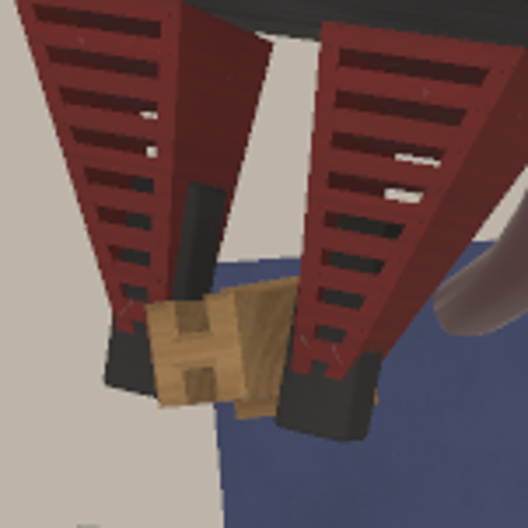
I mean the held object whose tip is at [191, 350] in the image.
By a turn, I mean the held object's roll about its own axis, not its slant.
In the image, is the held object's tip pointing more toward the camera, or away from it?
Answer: toward
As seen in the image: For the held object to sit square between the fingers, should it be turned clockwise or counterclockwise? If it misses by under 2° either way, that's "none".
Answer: clockwise
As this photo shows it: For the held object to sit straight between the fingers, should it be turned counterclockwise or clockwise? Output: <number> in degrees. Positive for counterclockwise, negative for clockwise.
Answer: -18
